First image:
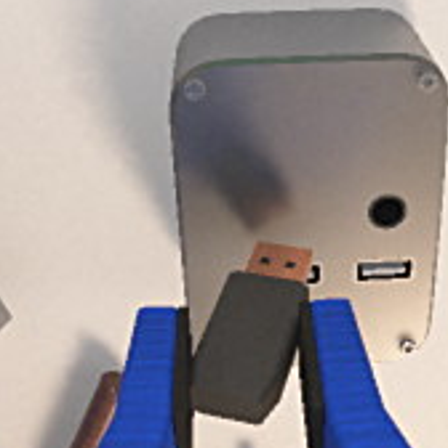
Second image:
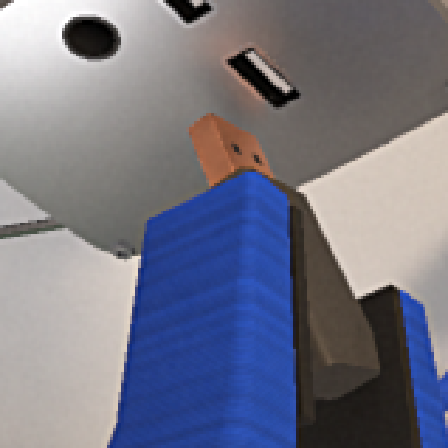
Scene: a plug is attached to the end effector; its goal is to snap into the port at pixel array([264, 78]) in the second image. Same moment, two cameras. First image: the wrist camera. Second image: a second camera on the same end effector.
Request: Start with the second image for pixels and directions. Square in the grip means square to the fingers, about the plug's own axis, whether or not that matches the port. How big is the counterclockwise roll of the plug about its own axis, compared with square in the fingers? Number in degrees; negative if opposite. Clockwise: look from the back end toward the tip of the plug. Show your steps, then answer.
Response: Across its tip, its midline runs from (210,140) to (233,123)
Square in the fingers, that would run from (210,140) to (234,124)
So it's rolled about 2° counterclockwise
Answer: 2
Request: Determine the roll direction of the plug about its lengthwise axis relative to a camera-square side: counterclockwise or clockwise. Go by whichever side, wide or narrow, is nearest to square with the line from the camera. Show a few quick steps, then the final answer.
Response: Across its tip, its midline runs from (210,140) to (233,123)
Square to the camera, that would run from (207,138) to (236,126)
So it's rolled about 25° counterclockwise
Answer: Counterclockwise
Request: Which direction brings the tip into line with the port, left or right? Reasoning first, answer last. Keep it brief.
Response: Tip at (222,132), port at (264,78)
Gap along the axis ≈ 4.4 mm
Pushed straight in, it lands at (222,111)
Its miss has a component of 41.0 px left
Scale that way ≈ 6.8 px/mm
Offset = 41.0 / 6.8 = 6.0 mm
Answer: Right
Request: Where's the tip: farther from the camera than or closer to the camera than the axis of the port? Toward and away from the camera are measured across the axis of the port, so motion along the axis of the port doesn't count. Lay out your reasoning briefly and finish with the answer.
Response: The second image: tip at (222,132), port at (264,78)
The first image: tip at (285,252), port at (291,275)
Let g be the gap along the axis, d the offset away from the second image's camera, and s the offset to the right in the second image
s ≈ -6.0 mm
In the second image it looks 7.9 mm out along the axis: 0.68 g + 0.73 d + 0.02 s = 7.9
In the first image it looks -5.0 mm out along the axis: 0.57 g - 0.57 d + 0.59 s = -5.0
Solving: g = 4.4 mm, d = 6.9 mm
Answer: Farther
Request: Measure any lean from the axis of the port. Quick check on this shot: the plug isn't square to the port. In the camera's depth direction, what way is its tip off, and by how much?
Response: Toward the camera, 8°
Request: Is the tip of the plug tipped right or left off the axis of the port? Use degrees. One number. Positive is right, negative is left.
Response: -20
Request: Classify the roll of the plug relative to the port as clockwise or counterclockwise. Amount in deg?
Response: 0 deg
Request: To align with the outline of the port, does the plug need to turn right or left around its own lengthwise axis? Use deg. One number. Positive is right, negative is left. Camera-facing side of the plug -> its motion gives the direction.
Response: 0
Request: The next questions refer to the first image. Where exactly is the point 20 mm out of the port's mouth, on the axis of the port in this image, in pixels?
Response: (298,330)
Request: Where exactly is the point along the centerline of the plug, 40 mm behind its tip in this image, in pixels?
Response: (228,399)
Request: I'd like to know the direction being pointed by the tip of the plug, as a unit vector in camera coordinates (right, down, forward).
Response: [0.29, -0.62, 0.72]
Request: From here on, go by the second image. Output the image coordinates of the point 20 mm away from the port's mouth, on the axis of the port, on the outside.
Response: (265,182)
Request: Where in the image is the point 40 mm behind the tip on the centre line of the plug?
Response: (329,372)
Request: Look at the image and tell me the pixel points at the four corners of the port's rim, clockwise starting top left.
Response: (225,60), (251,45), (302,95), (276,109)
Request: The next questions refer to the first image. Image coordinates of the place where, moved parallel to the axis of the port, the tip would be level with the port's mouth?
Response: (283,241)
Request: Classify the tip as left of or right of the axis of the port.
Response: Left
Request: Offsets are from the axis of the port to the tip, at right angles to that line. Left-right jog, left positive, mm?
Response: -0.8 mm
